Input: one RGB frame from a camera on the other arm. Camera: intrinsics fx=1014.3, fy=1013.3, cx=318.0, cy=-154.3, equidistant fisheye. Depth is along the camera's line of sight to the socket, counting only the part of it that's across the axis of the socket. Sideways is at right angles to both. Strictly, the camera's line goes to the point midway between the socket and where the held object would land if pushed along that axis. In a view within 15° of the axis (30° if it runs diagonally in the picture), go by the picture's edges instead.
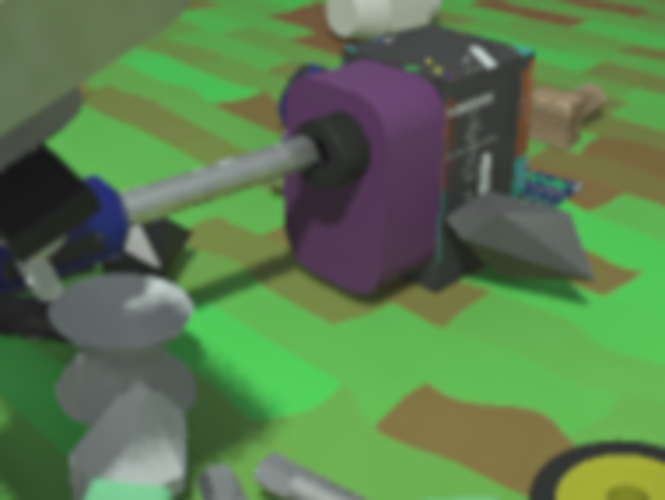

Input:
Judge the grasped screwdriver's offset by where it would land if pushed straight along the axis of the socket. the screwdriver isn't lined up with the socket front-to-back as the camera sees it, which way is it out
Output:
back, away from the camera

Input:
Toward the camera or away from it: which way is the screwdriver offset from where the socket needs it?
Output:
Away

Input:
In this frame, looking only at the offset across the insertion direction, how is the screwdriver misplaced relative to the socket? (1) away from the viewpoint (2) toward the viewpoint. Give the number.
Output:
1

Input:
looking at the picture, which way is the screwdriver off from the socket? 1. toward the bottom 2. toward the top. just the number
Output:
2
